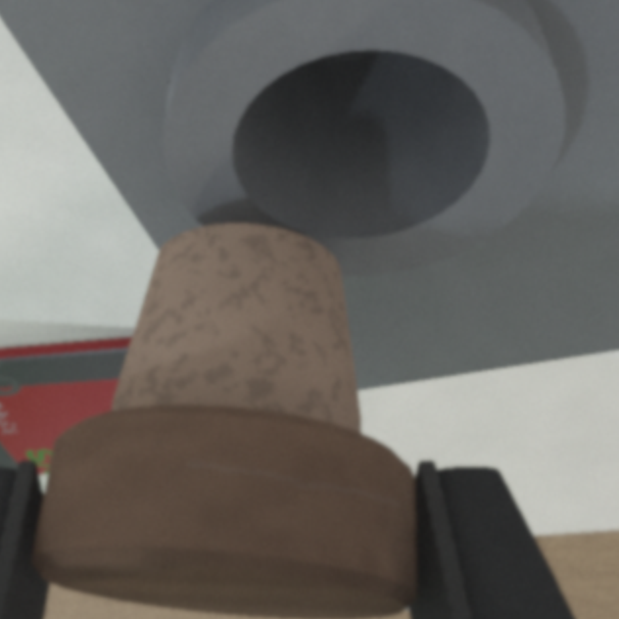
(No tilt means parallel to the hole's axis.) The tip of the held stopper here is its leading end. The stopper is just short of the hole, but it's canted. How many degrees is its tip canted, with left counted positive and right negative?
-3°

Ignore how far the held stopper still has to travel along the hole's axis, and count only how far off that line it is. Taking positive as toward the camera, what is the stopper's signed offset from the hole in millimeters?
-12.7 mm

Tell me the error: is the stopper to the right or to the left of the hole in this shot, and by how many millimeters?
To the left, 11.3 millimeters

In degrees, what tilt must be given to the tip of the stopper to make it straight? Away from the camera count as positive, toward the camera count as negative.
+11°
